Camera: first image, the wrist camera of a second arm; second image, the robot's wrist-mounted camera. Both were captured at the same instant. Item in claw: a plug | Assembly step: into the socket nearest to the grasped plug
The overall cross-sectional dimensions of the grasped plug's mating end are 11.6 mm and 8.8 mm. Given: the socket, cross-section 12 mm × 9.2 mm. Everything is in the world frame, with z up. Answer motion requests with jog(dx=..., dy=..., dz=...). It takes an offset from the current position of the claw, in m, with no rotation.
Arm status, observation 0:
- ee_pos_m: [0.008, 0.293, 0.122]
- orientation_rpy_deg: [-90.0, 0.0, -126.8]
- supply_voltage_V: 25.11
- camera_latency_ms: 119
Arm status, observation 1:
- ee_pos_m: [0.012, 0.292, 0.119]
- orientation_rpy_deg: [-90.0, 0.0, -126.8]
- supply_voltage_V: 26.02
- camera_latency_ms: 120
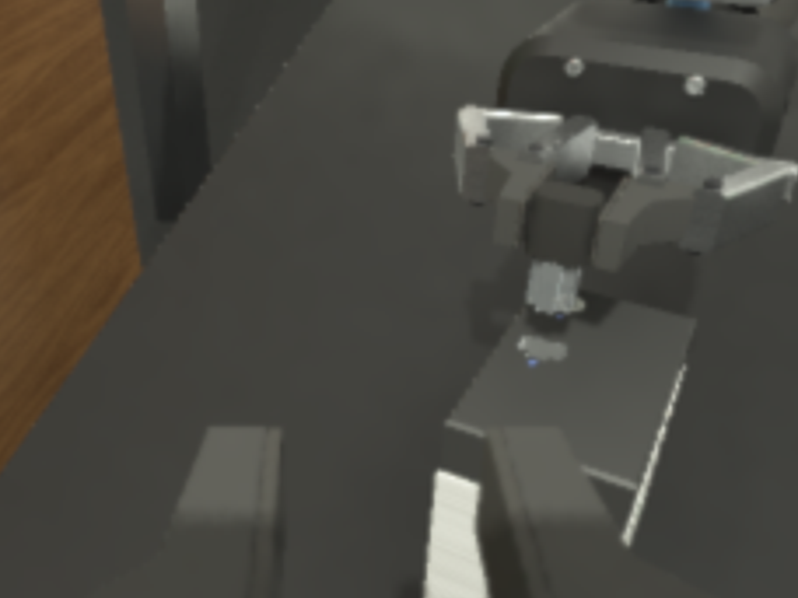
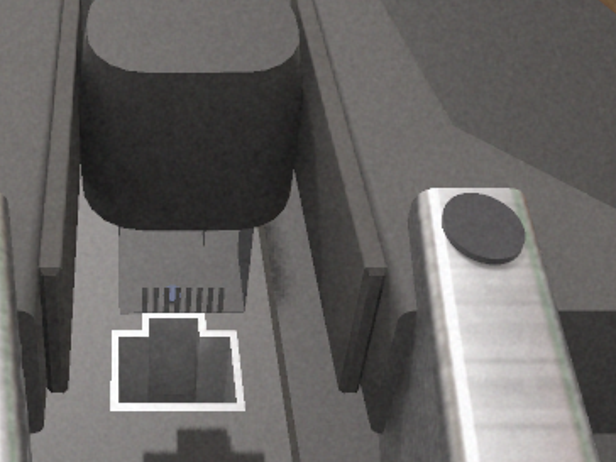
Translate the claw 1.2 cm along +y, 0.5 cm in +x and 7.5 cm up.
jog(dx=0.005, dy=0.012, dz=0.075)
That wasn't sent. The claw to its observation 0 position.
jog(dx=-0.004, dy=0.001, dz=0.003)
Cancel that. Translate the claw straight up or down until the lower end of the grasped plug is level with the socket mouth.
jog(dx=0.000, dy=0.000, dz=-0.015)
